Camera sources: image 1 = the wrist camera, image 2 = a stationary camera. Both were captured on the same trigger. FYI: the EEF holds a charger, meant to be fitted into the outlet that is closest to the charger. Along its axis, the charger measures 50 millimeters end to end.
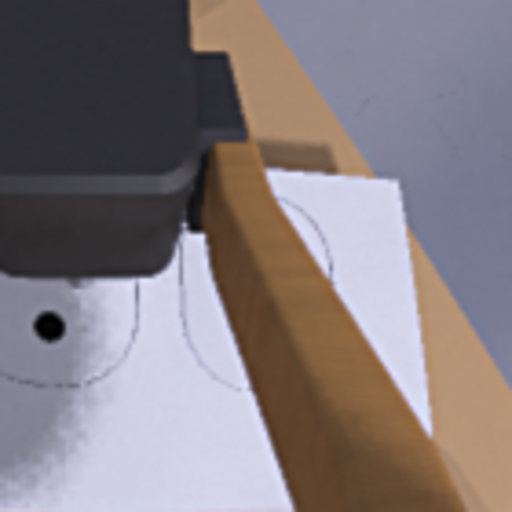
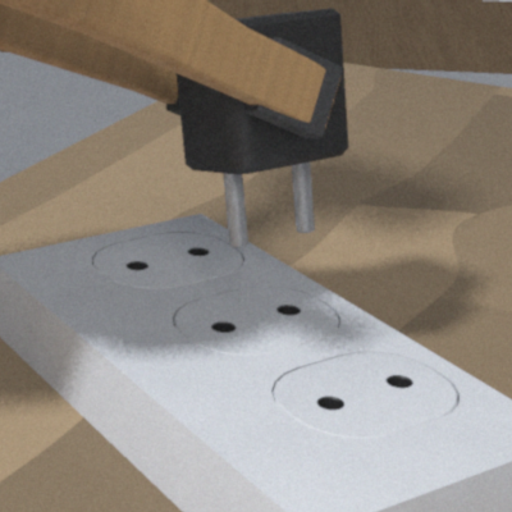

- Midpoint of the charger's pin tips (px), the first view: [81, 220]
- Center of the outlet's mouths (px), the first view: [50, 275]
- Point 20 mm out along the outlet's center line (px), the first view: [78, 237]
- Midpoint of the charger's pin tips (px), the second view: [273, 239]
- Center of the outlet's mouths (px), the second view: [256, 318]
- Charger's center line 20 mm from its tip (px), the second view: [266, 152]
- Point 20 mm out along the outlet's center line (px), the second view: [262, 241]
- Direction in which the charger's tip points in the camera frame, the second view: [0.11, 0.95, 0.29]
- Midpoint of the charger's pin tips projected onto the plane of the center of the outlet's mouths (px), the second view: [267, 316]
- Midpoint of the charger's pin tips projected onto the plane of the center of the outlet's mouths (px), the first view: [52, 260]
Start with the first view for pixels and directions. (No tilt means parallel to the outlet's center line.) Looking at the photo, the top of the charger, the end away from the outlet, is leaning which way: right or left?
left
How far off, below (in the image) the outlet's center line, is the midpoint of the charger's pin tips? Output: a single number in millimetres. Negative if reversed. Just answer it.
-2.9
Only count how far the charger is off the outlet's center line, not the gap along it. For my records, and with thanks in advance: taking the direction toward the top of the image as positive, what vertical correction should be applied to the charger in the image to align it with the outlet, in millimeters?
-2.9 mm
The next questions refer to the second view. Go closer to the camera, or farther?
Closer.
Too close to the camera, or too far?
Too far.
